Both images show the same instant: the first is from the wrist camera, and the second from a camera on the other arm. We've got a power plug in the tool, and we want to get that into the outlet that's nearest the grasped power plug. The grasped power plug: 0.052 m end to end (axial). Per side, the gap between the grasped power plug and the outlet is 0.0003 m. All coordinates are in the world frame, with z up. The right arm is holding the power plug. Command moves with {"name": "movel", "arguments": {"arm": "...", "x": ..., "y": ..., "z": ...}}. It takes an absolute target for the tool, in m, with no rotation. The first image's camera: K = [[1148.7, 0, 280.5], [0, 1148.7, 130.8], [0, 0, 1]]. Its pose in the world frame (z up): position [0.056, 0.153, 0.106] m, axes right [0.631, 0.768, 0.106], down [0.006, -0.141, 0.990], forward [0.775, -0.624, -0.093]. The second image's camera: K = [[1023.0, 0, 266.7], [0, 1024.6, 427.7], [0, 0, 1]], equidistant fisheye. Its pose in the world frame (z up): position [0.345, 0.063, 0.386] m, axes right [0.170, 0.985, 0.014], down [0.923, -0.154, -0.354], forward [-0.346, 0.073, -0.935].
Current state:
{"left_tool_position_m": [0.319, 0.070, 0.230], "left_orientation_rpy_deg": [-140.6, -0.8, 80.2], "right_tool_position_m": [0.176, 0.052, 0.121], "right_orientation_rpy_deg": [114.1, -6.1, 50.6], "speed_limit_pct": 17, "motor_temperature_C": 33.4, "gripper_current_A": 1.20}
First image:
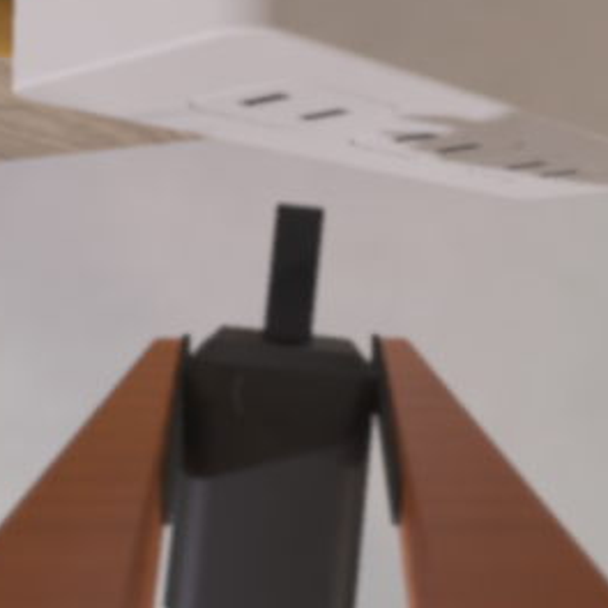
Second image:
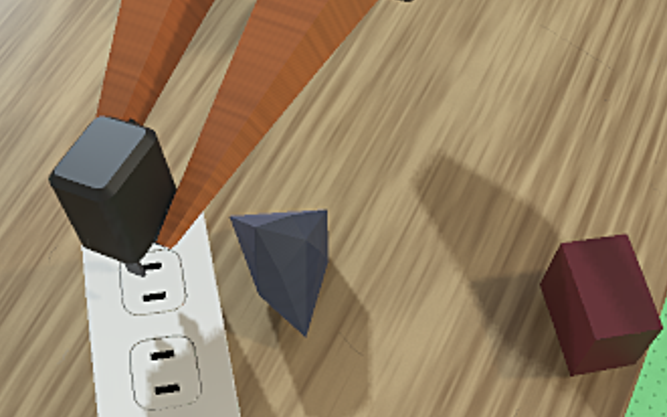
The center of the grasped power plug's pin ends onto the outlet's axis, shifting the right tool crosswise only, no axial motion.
{"name": "movel", "arguments": {"arm": "right", "x": 0.175, "y": 0.052, "z": 0.121}}
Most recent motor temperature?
33.4 C
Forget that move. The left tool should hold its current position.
{"name": "movel", "arguments": {"arm": "left", "x": 0.319, "y": 0.070, "z": 0.230}}
